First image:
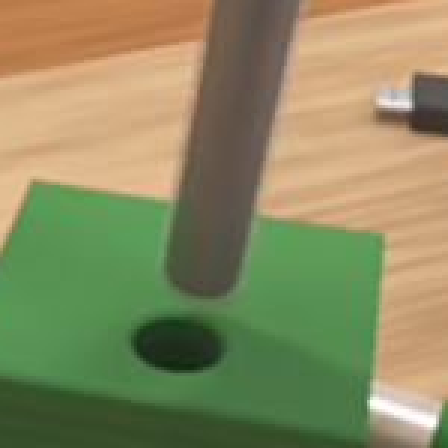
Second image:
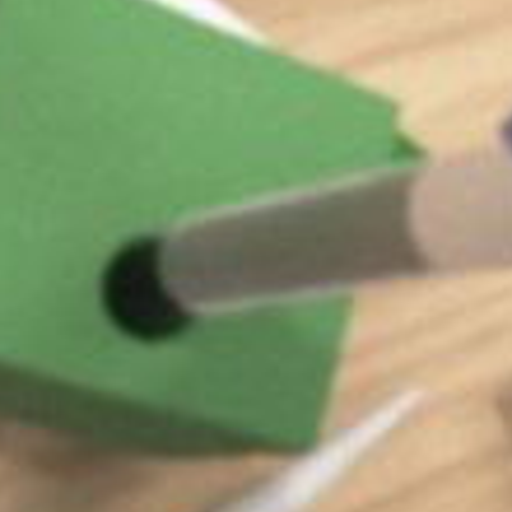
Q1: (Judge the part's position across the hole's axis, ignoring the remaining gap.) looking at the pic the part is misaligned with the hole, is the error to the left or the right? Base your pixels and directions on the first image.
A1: to the right
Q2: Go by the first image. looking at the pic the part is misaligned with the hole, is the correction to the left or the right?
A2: to the left
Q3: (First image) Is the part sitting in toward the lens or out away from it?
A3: out
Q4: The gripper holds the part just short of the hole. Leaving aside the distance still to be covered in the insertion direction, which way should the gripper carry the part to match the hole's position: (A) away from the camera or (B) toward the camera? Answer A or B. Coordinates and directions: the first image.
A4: B
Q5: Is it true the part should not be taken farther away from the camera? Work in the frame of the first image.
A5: Yes
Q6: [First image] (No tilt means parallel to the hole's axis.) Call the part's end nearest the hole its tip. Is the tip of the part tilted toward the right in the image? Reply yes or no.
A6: no
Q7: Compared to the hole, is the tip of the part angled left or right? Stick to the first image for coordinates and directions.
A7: Left.
